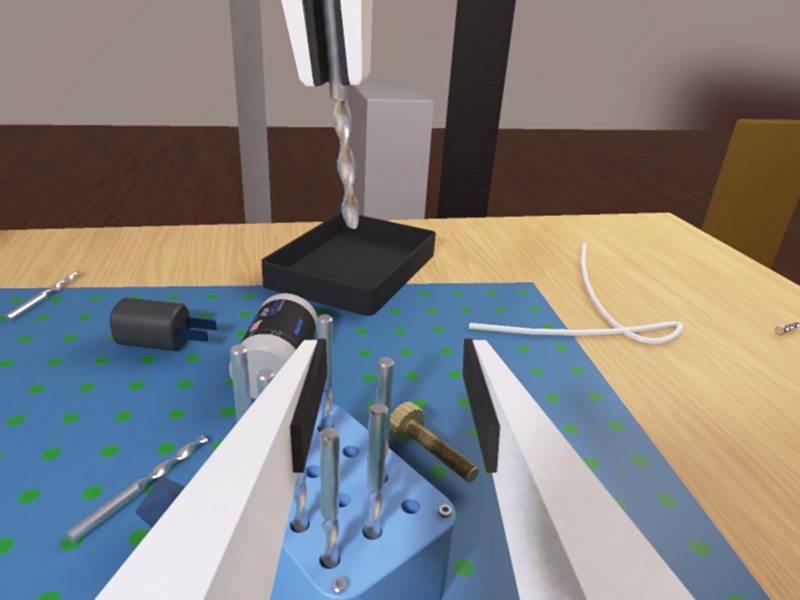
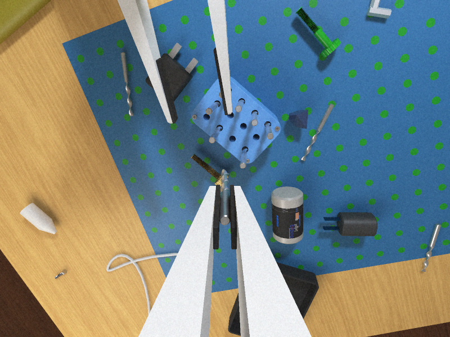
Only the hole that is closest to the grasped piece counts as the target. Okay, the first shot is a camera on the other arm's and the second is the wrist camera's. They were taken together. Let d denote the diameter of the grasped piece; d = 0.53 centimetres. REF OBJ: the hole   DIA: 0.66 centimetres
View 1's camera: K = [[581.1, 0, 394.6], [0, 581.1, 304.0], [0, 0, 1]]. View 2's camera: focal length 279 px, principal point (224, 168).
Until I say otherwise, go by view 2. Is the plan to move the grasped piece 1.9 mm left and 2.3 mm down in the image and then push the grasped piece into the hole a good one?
No. That move goes the wrong way. Tilt the grasped piece's rear end 6° left, pivoting on its leading end. Shift the grasped piece 1.9 mm left and 2.3 mm up in the image. Then slide it straight in.
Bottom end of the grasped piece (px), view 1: (351, 225)
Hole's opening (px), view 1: (350, 451)
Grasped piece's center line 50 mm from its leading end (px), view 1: (335, 49)
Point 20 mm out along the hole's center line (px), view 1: (351, 409)
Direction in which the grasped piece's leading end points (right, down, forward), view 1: [0.05, 0.88, 0.47]
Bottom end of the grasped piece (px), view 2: (225, 172)
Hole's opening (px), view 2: (232, 138)
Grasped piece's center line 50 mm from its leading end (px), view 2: (225, 204)
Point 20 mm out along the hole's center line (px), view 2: (230, 143)
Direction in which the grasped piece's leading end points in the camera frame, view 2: [0.00, -0.33, 0.94]
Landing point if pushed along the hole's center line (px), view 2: (234, 141)
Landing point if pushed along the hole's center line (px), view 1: (347, 446)
